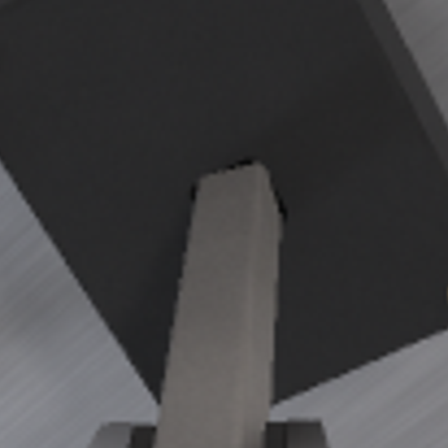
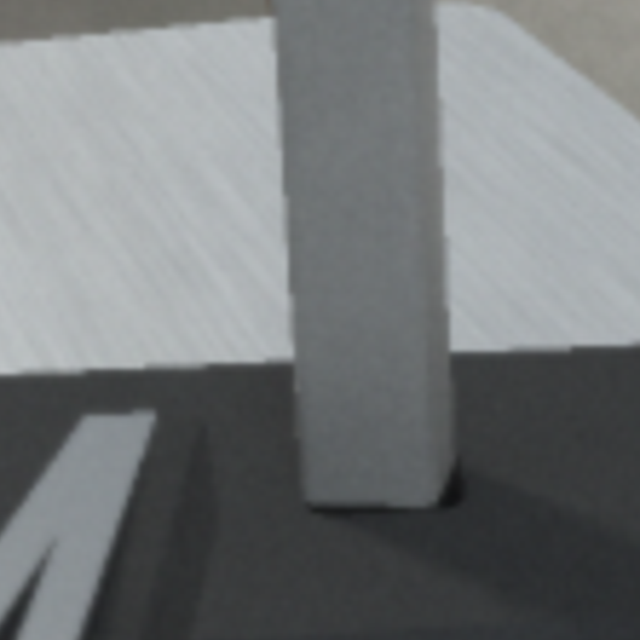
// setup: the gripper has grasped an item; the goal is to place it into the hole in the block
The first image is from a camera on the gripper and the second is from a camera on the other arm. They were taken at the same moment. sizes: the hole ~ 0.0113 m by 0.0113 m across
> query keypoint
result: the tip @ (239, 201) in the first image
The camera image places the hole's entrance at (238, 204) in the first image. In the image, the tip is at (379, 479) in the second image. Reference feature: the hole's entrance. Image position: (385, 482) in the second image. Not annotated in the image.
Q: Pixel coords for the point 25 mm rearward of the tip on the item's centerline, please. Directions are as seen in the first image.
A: (230, 280)
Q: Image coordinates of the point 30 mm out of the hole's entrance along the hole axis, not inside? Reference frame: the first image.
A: (227, 301)
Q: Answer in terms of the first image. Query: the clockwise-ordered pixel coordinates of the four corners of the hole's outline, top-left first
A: (184, 188), (255, 154), (292, 219), (222, 252)
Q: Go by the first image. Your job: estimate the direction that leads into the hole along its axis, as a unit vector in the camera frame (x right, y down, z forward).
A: [0.00, -0.55, 0.84]
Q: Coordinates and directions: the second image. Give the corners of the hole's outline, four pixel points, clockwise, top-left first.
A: (306, 458), (459, 450), (466, 508), (307, 516)
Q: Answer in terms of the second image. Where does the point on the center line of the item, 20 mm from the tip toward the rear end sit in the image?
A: (366, 218)
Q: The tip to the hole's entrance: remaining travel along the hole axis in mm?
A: 0.2 mm
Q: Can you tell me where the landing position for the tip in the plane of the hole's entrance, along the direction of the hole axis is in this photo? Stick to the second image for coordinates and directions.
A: (379, 481)
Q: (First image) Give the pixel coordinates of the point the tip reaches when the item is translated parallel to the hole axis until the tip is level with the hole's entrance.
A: (239, 200)
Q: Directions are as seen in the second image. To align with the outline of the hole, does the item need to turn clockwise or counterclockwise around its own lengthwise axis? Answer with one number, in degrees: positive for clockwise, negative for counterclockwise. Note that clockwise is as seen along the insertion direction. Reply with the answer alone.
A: -12
